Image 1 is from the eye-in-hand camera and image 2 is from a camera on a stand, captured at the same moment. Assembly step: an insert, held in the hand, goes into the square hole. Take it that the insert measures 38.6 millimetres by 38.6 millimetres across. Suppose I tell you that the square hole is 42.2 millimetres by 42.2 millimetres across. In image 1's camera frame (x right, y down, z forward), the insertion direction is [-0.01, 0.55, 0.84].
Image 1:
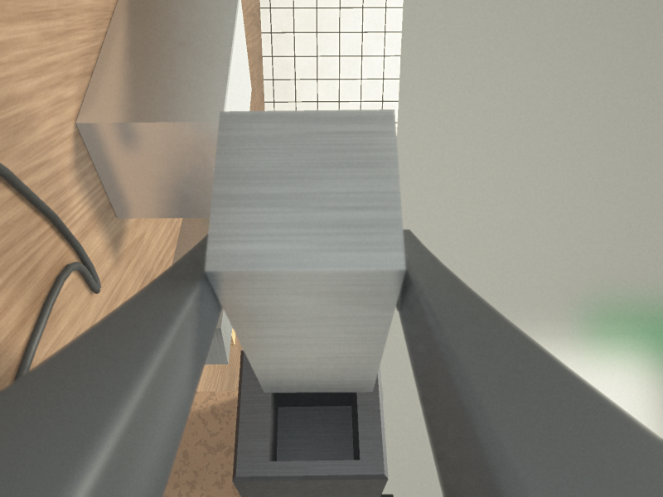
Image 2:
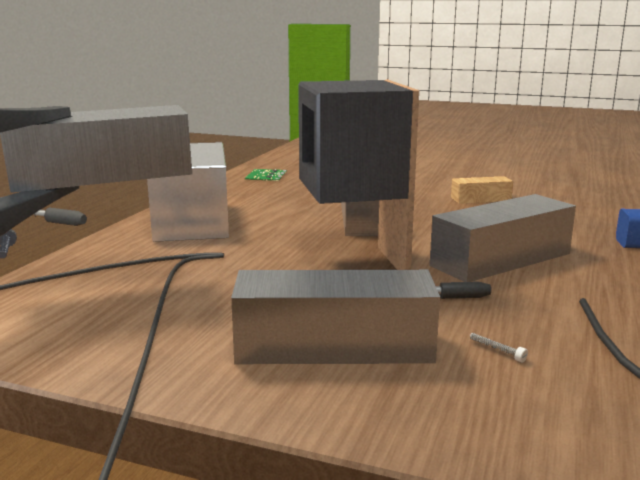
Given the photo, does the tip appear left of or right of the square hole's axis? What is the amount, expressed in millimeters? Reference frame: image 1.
Right, 2 mm
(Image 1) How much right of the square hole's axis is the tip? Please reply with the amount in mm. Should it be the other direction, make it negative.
2
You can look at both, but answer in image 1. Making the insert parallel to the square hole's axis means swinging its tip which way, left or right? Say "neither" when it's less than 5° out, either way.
neither
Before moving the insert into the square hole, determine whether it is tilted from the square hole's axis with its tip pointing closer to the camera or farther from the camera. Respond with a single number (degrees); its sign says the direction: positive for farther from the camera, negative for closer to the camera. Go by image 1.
7
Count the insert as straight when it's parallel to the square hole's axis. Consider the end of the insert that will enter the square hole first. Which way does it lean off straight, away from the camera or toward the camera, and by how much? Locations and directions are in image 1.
Away from the camera, 7°
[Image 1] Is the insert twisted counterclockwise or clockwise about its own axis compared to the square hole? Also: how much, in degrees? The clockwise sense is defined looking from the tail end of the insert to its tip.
Clockwise, 1°
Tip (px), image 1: (318, 339)
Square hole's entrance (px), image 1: (314, 415)
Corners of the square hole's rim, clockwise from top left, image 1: (271, 374), (355, 373), (360, 460), (268, 461)
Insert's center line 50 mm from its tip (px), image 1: (314, 289)
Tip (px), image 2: (185, 138)
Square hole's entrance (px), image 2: (308, 138)
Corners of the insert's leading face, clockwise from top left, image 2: (178, 104), (187, 114), (192, 174), (183, 161)
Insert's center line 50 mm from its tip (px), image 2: (105, 145)
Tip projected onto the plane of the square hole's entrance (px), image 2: (307, 134)
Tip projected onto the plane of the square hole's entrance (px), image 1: (319, 409)
